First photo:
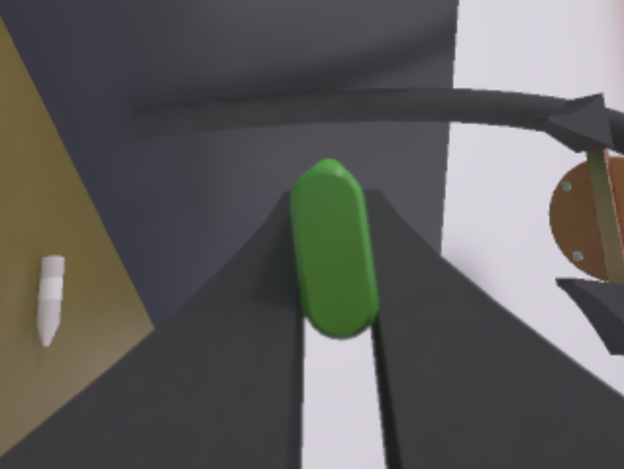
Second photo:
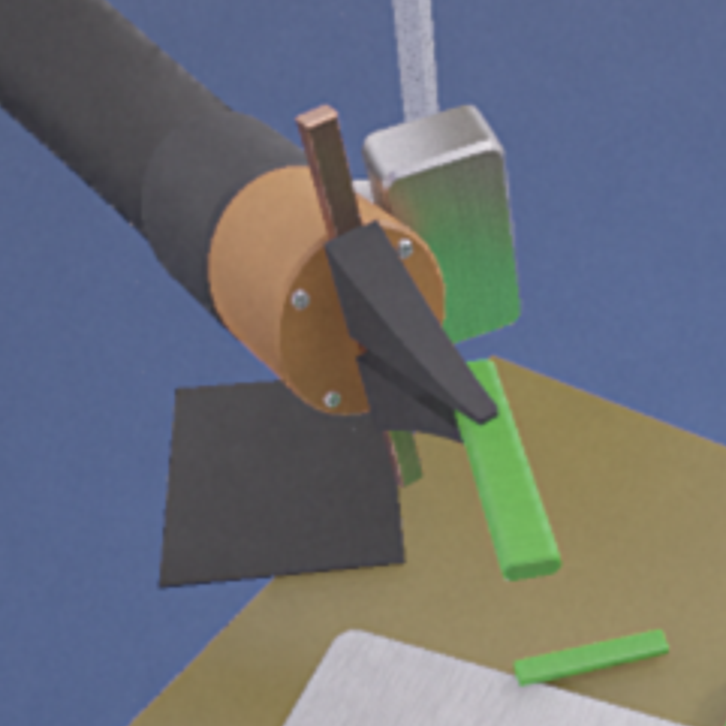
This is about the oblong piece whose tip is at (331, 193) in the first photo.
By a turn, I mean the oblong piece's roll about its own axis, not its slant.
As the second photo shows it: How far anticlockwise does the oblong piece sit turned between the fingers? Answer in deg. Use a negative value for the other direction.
-5

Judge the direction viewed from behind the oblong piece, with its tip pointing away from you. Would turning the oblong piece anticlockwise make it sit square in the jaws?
no

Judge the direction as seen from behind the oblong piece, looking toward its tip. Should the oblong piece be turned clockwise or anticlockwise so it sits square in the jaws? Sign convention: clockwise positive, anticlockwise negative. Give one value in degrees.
5

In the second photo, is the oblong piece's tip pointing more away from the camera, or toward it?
toward

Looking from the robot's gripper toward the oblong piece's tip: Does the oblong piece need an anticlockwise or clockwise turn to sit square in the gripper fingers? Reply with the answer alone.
clockwise
